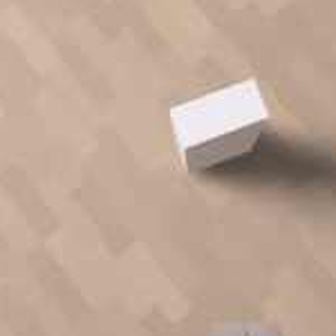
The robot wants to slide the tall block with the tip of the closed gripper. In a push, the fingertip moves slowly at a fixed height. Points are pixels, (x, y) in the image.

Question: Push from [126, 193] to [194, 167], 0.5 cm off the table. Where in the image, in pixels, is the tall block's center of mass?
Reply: [215, 133]

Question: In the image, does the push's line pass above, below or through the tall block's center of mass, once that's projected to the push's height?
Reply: Below it

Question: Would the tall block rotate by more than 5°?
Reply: Yes.
